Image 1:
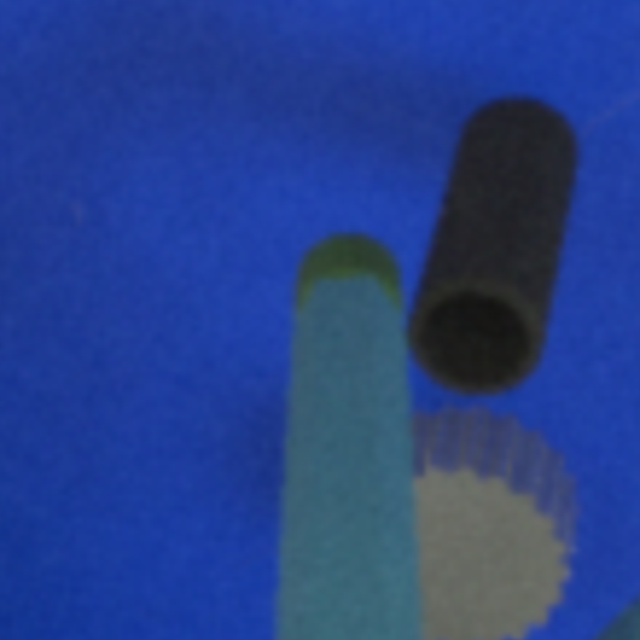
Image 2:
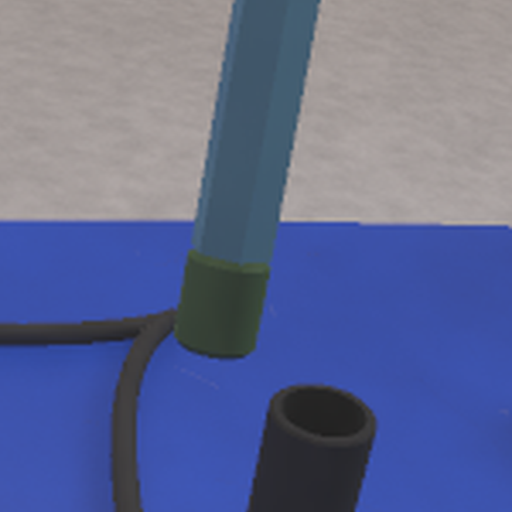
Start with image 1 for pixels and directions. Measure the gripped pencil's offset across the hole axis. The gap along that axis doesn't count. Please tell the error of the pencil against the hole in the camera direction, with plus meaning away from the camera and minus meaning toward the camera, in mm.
-7.1 mm
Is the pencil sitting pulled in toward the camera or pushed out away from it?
Pulled in toward the camera, 7.1 mm.
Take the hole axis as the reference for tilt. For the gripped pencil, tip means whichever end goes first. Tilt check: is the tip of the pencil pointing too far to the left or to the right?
left
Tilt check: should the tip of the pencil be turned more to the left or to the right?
right
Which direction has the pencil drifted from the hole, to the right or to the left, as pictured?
It has drifted to the left.
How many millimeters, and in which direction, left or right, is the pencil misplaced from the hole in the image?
13.9 mm, left
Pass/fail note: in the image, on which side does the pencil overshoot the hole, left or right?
Left
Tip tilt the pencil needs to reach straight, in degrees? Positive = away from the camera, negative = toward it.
-11°
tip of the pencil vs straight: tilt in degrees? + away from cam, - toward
+11°
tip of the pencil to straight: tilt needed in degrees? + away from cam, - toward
-11°
